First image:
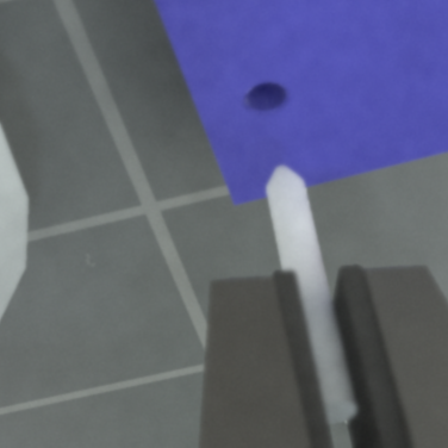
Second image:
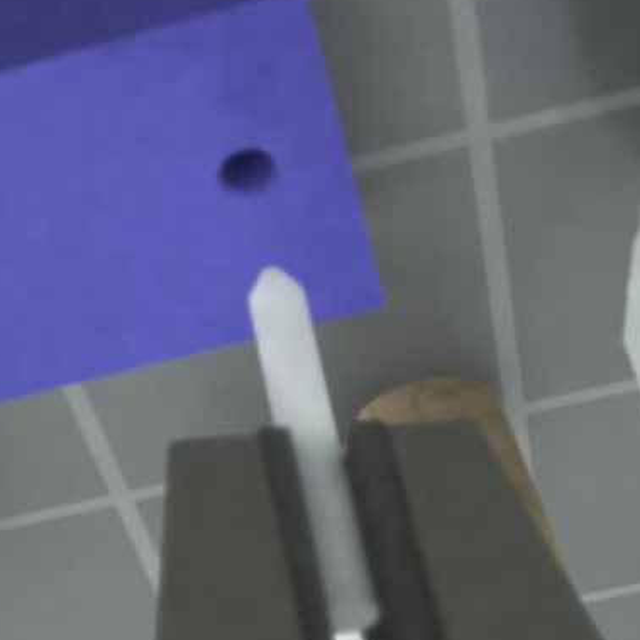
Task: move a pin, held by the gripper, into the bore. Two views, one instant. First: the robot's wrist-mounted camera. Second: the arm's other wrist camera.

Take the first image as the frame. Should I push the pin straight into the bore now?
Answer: Yes. It's lined up and straight, so slide it straight in.
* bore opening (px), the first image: (266, 99)
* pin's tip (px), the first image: (281, 170)
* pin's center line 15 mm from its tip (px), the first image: (306, 283)
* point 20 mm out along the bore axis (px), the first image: (296, 237)
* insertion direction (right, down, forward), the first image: [-0.08, -0.72, 0.69]
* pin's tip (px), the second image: (271, 273)
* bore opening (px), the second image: (249, 172)
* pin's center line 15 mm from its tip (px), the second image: (306, 434)
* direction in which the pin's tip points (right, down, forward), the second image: [-0.08, -0.72, 0.69]
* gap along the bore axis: 10.7 mm
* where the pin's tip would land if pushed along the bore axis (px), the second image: (249, 172)
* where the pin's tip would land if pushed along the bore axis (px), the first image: (266, 99)
